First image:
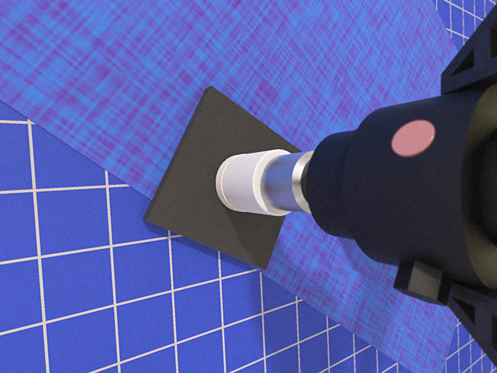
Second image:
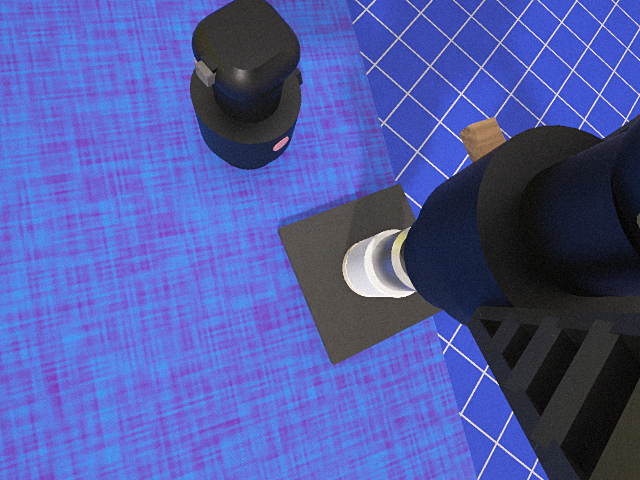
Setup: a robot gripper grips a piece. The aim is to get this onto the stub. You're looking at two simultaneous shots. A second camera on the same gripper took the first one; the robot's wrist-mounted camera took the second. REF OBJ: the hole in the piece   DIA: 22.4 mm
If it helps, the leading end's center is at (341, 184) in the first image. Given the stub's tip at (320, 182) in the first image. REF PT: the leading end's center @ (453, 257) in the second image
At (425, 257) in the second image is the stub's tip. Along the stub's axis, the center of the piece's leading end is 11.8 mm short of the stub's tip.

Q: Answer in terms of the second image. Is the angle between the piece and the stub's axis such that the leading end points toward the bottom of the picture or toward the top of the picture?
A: down

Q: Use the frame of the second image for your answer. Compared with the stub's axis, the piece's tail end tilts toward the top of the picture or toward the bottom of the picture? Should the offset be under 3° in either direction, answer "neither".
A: neither

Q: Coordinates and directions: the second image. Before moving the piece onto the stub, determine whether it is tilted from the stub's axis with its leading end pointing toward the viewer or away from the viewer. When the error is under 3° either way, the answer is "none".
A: none

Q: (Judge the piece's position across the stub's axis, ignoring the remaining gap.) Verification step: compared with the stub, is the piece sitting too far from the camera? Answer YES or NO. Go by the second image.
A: YES
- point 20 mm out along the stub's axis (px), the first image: (370, 182)
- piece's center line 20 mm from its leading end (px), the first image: (406, 185)
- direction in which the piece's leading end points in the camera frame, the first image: [-0.58, -0.02, 0.81]
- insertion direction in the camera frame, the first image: [-0.55, -0.01, 0.84]
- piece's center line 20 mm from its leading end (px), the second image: (500, 246)
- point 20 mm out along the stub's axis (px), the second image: (462, 249)
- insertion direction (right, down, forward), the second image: [-0.21, 0.15, 0.97]
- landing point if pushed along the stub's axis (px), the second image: (432, 261)
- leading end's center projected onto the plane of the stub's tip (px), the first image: (314, 184)
